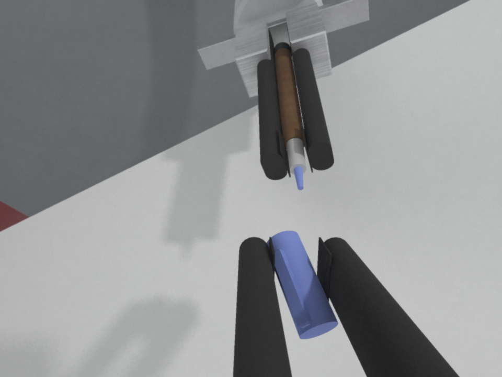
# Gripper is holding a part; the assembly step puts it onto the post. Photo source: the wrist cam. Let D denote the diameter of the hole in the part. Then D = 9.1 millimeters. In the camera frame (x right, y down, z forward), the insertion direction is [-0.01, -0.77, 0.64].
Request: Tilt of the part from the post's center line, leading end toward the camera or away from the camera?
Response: toward
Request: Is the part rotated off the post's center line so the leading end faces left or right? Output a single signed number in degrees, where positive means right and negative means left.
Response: -15.9
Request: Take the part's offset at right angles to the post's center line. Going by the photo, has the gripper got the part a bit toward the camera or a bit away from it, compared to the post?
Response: A bit toward the camera, 6.1 mm.
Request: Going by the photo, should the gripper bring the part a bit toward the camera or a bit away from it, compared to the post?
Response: A bit away from the camera, 6.1 mm.
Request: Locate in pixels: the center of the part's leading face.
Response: (281, 240)
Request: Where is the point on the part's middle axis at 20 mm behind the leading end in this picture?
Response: (303, 292)
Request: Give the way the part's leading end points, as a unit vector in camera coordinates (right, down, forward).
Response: [-0.29, -0.74, 0.61]
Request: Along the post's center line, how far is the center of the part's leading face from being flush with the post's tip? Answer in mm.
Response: 28.0 mm
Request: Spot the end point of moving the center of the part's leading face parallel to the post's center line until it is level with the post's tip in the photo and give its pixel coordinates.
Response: (277, 181)
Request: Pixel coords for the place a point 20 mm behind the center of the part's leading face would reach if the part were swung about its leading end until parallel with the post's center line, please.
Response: (286, 294)
